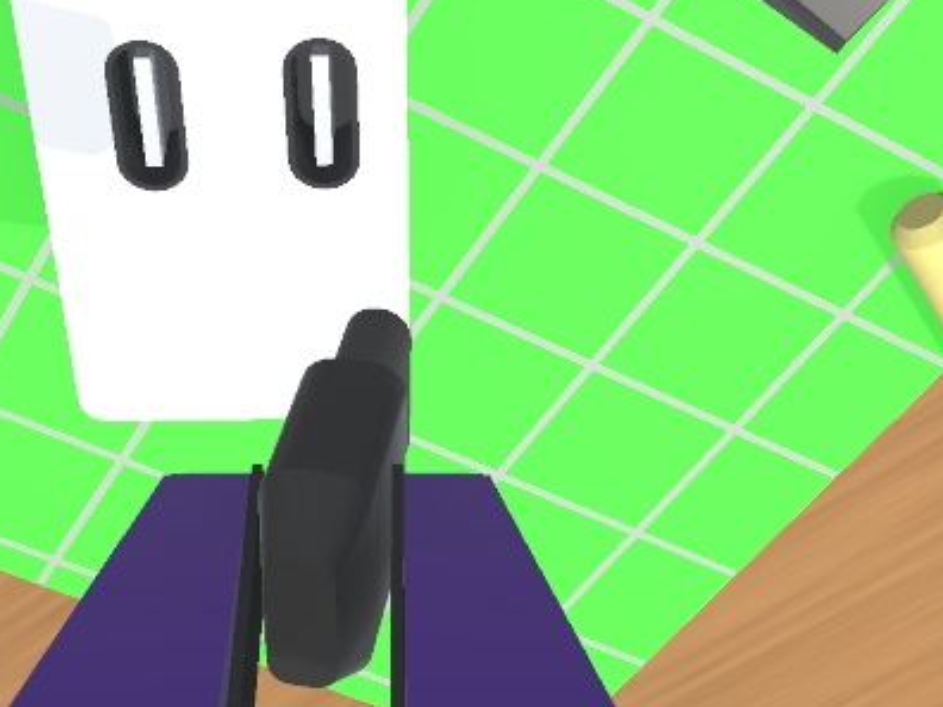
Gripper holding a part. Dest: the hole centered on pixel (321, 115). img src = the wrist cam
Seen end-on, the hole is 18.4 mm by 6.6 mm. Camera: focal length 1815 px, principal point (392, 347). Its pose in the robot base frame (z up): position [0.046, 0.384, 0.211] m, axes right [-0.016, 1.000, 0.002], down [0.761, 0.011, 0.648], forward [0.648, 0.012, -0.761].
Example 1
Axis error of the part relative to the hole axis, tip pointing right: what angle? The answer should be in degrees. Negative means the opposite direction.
+10.7
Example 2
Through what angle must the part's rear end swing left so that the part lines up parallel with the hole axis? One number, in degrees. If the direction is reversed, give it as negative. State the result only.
-10.7
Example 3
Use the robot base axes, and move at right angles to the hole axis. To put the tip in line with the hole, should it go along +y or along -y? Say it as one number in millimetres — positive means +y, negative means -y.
-6.6
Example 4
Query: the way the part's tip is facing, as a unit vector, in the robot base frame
[0.10, 0.18, -0.98]
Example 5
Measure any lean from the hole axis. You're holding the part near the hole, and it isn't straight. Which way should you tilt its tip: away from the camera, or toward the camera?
toward
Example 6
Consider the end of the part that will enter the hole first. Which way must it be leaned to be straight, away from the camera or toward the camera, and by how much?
Toward the camera, 5.4°
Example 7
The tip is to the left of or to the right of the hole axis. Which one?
Right
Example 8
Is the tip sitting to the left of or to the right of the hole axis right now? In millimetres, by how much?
Right, 6.6 mm
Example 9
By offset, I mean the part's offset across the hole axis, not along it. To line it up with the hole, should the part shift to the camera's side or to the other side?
the camera's side
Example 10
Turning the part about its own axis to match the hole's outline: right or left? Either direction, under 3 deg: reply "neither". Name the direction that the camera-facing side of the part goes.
neither
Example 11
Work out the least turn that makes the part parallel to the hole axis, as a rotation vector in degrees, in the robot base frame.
[-11, 6, 0]
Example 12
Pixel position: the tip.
(378, 385)
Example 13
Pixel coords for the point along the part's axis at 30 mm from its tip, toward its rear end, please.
(309, 597)
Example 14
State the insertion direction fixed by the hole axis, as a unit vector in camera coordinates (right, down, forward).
[0.00, -0.65, 0.76]
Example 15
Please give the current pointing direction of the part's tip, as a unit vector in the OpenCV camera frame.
[0.18, -0.56, 0.81]
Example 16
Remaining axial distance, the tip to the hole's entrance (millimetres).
42.6 mm
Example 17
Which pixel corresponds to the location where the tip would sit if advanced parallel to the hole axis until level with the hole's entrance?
(380, 134)
